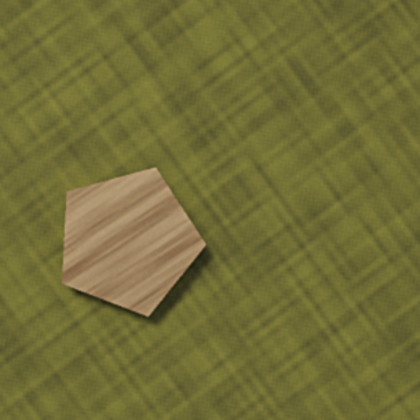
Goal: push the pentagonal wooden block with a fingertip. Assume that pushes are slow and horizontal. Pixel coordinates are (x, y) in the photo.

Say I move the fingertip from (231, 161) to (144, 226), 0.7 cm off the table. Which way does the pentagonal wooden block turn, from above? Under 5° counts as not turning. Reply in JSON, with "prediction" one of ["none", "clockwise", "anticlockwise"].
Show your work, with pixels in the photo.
In the photo, it goes mostly left.
The center of mass is at (127, 240).
The push's line passes through the center of mass.
Pushing left, through the center of mass, slides it with almost no turn.
Answer: {"prediction": "none"}
